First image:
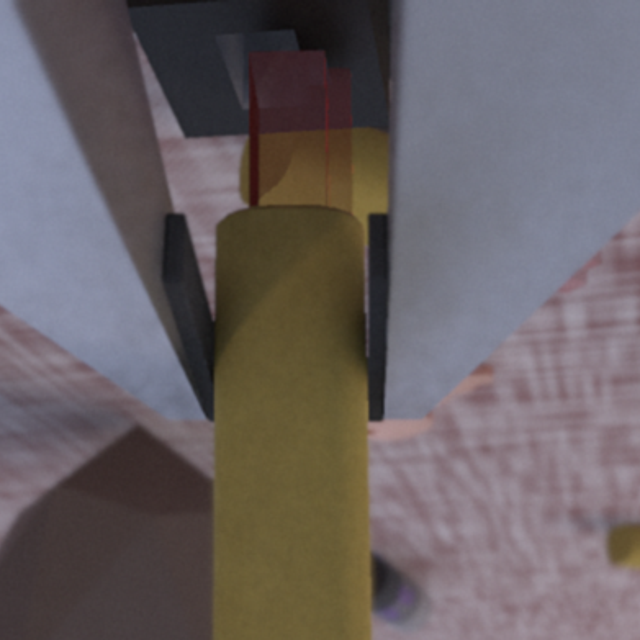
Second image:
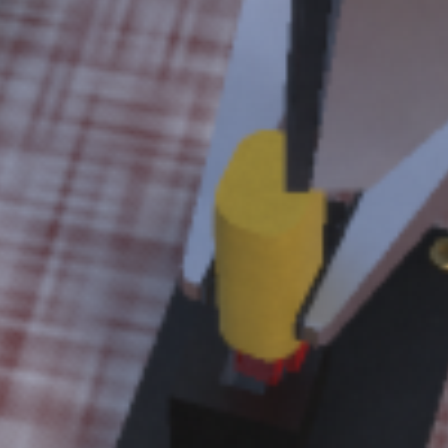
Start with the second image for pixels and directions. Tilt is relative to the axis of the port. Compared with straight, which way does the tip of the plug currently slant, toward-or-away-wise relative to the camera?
Away from the camera
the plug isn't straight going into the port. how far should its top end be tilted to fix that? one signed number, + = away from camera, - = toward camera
+6°
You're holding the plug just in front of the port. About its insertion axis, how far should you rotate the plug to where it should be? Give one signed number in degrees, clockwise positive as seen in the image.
-7°
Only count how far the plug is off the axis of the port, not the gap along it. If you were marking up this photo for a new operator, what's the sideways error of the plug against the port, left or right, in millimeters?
Right, 2.7 mm
